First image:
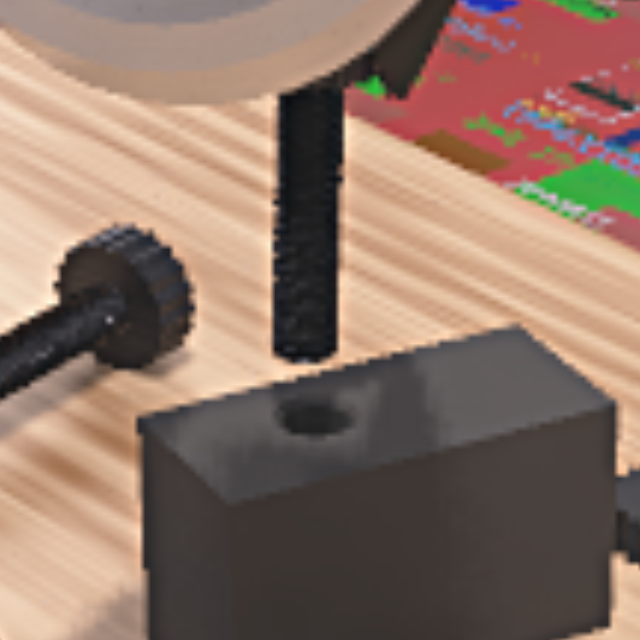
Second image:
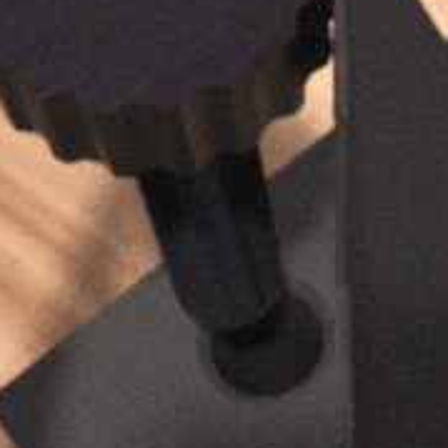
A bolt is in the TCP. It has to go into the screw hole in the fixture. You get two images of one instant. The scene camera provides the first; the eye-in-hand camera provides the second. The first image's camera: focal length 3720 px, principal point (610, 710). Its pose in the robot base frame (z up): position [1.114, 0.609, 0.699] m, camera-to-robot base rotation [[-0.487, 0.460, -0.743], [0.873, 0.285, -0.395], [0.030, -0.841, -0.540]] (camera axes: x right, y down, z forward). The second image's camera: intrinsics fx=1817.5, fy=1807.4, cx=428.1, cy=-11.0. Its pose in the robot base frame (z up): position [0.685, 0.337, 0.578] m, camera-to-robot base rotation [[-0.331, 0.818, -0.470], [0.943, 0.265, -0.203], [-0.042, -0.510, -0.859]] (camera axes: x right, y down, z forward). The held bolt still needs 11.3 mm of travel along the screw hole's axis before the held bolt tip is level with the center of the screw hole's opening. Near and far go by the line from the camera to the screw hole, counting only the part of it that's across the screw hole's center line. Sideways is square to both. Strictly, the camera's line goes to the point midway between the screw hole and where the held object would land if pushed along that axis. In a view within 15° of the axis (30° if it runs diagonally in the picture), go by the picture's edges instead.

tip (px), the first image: (304, 350)
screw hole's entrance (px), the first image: (316, 415)
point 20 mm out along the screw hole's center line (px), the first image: (315, 314)
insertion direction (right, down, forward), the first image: [-0.03, 0.84, 0.54]
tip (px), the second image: (228, 277)
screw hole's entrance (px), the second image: (265, 337)
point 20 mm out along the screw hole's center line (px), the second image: (241, 269)
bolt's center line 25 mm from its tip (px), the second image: (201, 178)
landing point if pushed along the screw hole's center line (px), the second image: (242, 315)
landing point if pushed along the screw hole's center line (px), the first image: (305, 407)
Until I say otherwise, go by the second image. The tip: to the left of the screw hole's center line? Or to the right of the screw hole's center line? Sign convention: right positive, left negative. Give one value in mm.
-1.6
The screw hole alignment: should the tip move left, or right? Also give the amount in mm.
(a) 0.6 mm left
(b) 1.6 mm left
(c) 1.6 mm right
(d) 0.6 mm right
c
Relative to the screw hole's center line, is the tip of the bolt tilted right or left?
left
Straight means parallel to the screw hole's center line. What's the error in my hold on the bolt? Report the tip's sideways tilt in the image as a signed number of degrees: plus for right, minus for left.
-2°
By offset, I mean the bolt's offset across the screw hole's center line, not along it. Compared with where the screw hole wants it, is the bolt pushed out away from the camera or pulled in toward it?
Pushed out
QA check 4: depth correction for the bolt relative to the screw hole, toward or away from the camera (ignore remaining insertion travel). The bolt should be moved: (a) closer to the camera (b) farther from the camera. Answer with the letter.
a
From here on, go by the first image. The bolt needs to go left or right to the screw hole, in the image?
Right
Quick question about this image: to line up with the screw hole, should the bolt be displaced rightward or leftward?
It should be displaced rightward.
